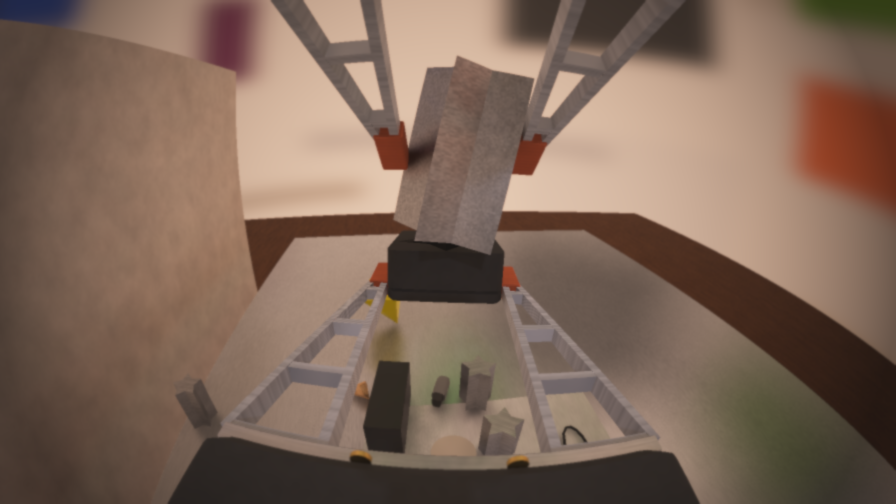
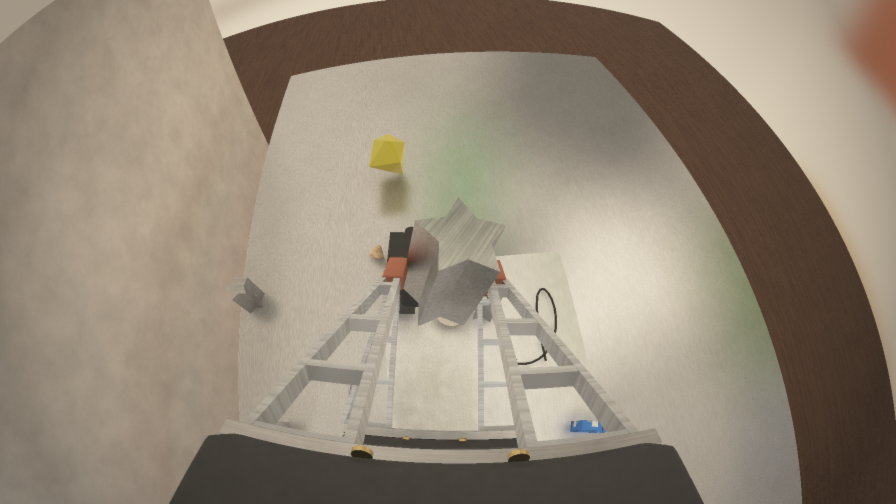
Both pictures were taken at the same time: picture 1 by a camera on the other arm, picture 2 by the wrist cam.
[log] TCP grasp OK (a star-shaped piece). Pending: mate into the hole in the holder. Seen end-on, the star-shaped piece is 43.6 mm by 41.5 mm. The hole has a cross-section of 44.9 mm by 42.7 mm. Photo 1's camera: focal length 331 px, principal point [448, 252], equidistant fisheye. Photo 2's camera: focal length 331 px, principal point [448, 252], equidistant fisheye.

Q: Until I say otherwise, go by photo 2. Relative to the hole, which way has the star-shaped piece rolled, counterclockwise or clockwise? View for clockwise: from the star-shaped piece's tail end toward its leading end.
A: Clockwise
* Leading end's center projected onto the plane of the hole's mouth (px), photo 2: [438, 305]
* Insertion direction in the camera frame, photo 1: [-0.03, 0.97, 0.22]
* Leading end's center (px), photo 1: [447, 234]
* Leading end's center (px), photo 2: [438, 297]
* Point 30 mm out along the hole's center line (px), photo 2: [439, 227]
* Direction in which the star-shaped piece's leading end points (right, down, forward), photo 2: [-0.21, 0.55, 0.81]
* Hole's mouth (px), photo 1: [446, 240]
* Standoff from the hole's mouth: 9.6 mm
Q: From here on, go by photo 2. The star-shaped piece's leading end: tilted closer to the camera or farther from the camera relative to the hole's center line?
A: Farther
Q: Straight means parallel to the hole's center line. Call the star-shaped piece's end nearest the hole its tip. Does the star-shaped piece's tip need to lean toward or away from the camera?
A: It needs to lean toward the camera.
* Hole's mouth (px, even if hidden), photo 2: [439, 256]
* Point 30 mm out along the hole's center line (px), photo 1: [448, 181]
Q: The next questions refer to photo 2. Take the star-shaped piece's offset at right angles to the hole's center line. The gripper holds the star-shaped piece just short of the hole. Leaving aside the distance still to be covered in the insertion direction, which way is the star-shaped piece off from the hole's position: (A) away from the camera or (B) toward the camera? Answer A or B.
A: B
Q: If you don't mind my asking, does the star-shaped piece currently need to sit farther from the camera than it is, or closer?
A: farther
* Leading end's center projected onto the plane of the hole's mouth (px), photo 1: [446, 257]
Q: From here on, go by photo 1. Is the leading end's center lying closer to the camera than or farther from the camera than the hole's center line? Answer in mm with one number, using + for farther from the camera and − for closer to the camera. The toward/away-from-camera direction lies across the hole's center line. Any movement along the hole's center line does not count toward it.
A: -38.0
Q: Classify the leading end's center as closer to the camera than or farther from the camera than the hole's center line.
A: Closer
